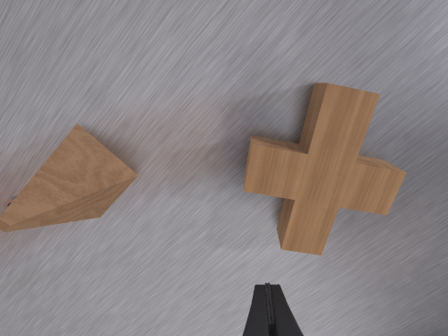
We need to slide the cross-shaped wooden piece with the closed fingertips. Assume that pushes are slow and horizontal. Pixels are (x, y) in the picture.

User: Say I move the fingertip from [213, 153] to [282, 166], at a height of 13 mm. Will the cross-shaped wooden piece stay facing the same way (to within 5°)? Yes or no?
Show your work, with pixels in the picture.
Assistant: In the picture, it goes mostly right.
The center of mass is at [318, 174].
The push's line passes through the center of mass.
Pushing right, through the center of mass, slides it with almost no turn.
Answer: Yes
